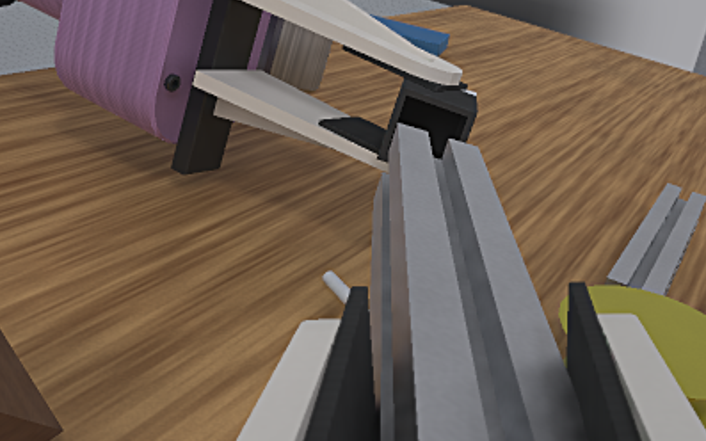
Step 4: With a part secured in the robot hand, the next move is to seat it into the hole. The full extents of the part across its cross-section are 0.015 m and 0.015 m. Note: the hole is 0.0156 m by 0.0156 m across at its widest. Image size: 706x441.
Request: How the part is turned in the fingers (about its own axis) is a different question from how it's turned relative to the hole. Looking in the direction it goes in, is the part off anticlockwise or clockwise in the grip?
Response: clockwise
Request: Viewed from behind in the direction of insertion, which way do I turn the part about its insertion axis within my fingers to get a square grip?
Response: Anticlockwise
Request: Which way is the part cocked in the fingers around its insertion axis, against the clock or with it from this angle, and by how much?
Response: With the clock, 20°
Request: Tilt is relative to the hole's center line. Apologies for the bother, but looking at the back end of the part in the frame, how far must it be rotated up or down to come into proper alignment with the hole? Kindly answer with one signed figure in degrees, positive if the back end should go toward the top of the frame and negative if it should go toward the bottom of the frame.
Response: +2°
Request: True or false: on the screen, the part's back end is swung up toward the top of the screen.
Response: False
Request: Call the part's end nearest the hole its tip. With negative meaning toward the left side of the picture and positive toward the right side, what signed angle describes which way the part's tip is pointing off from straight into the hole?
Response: -5°
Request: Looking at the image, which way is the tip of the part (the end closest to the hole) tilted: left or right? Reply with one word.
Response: left
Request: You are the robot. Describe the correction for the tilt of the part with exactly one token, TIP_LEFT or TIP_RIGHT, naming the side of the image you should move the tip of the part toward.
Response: TIP_RIGHT
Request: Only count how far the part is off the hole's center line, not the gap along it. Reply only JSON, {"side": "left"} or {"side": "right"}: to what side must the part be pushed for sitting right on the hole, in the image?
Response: {"side": "left"}
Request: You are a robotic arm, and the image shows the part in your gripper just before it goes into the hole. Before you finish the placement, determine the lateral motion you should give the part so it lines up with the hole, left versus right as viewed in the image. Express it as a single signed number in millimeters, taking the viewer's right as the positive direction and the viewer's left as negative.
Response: -1.9 mm
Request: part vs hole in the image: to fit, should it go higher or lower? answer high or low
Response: low
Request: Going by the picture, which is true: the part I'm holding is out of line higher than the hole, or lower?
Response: higher
